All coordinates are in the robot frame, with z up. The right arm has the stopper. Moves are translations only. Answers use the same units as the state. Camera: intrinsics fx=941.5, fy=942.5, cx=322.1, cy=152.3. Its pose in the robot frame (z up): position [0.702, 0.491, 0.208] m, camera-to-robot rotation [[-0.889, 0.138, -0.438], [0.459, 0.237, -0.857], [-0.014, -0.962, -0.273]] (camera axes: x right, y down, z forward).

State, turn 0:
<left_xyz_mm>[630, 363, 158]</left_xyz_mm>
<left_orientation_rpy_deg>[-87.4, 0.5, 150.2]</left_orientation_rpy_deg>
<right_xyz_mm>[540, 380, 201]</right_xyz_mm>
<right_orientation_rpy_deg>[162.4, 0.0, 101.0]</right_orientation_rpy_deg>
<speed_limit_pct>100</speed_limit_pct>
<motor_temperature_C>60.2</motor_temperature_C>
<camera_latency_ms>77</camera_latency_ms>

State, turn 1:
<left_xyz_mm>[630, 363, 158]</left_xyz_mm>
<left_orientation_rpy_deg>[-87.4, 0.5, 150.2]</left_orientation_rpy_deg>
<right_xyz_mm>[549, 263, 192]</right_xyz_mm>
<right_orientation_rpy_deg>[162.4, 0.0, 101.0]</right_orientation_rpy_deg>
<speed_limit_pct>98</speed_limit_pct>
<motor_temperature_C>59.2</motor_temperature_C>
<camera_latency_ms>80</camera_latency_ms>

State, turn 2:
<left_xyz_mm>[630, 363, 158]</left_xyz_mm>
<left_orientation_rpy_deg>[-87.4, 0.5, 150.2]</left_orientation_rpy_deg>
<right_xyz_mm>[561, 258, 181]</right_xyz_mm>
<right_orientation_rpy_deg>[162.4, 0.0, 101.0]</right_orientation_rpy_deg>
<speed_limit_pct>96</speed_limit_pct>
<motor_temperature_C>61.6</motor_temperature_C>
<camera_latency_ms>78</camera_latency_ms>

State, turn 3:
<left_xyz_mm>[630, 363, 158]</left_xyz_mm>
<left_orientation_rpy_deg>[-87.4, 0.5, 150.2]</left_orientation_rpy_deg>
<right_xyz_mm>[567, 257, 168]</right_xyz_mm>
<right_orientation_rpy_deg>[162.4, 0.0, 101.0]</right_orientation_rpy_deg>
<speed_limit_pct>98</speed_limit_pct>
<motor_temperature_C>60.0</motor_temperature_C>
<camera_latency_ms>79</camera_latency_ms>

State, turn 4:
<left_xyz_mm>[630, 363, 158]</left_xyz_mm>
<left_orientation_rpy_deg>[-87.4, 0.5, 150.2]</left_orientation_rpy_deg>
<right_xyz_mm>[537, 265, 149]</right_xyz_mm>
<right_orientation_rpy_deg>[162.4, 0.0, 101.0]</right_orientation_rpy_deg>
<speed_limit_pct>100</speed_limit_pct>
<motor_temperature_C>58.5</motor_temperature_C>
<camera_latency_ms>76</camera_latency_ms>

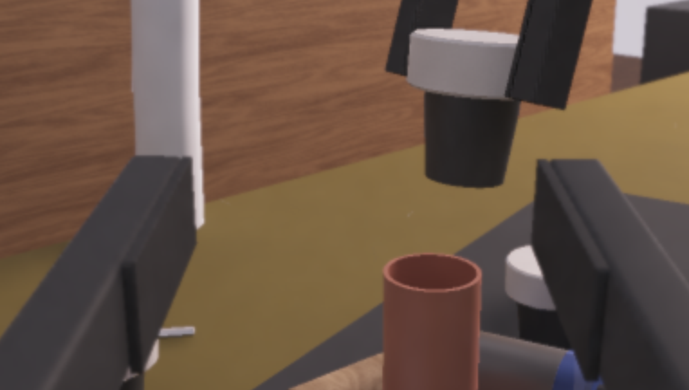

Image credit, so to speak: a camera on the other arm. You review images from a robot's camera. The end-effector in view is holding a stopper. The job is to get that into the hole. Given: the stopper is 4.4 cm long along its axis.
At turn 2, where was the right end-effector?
[561, 258, 181]
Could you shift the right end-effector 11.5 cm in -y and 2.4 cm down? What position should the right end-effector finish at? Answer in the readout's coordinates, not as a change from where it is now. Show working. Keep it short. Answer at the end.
Now at [537, 265, 149]
Move by [0, -115, -24]
x: 537 + 0 = 537
y: 265 - 115 = 150
z: 149 - 24 = 125
Answer: [537, 150, 125]
